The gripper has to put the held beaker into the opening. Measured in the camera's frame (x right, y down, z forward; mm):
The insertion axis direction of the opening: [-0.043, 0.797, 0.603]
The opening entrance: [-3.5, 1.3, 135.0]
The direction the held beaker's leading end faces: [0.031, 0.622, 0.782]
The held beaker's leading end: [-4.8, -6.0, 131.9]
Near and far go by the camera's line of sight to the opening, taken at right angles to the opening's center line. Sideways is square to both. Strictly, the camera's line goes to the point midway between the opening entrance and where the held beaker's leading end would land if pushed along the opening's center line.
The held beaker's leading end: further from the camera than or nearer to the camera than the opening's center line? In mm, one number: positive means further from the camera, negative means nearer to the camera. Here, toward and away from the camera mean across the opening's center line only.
2.0

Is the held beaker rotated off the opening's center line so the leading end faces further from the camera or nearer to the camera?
further

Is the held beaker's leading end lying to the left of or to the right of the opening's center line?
left

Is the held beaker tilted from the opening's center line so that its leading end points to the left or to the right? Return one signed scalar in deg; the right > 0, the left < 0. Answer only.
4
